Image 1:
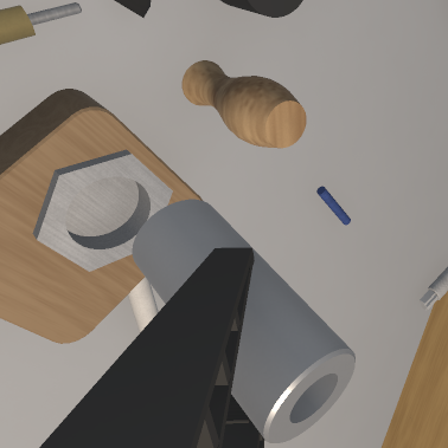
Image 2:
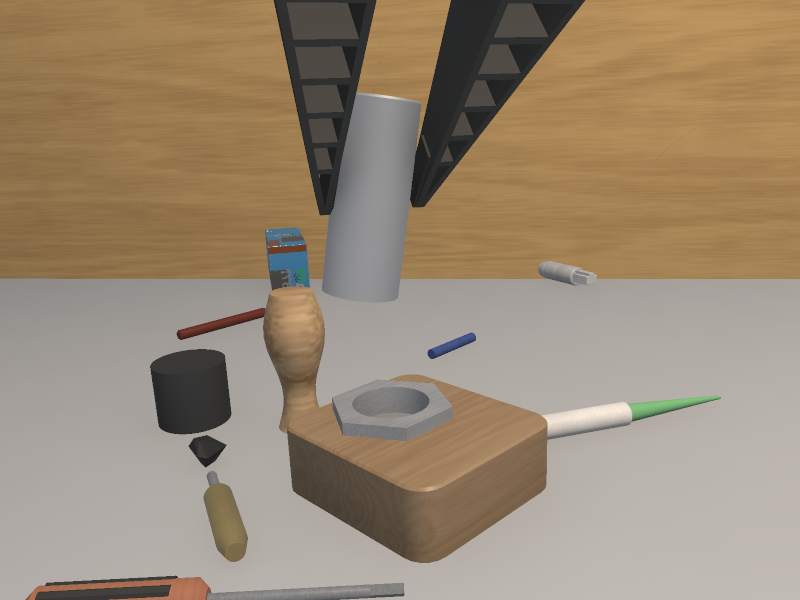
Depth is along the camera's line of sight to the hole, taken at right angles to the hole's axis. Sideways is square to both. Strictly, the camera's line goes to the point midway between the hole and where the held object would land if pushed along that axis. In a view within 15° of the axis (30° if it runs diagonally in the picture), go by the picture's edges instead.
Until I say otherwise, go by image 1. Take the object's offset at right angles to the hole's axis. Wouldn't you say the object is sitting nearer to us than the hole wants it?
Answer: Yes
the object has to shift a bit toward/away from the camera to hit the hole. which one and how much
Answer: away, 4.7 mm
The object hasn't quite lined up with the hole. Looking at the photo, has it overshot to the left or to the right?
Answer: It has overshot to the right.
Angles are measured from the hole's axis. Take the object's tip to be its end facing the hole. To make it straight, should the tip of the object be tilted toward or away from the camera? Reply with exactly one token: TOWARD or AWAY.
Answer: AWAY
